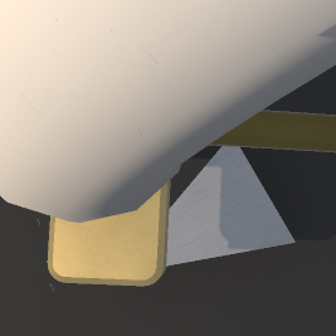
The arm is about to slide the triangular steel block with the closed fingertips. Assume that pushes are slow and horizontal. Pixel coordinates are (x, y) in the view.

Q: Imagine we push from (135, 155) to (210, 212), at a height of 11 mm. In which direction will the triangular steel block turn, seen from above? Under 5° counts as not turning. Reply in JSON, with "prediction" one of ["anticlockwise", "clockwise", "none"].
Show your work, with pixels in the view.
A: In the view, it goes mostly right.
The center of mass is at (214, 216).
The push's line passes through the center of mass.
Pushing right, through the center of mass, slides it with almost no turn.
Answer: {"prediction": "none"}
